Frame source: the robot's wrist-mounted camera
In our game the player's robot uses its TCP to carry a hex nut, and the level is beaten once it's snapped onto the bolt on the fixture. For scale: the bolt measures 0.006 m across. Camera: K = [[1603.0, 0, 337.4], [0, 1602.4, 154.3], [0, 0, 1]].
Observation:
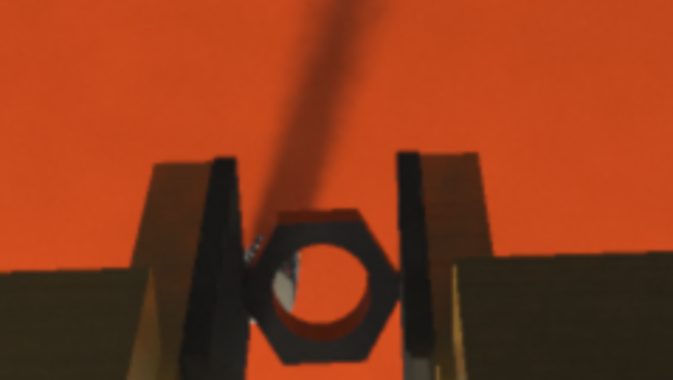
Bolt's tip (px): [264, 295]
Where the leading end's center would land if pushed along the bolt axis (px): [325, 186]
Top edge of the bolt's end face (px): [264, 265]

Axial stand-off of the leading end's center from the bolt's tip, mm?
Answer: Can't tell exactly from nearly end-on: probably 28 to 44 mm. A look from the side would settle it.

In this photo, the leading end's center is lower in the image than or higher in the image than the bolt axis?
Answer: Higher

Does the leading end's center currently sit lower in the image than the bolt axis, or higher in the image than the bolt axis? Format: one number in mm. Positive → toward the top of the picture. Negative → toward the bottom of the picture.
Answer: 10
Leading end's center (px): [319, 277]
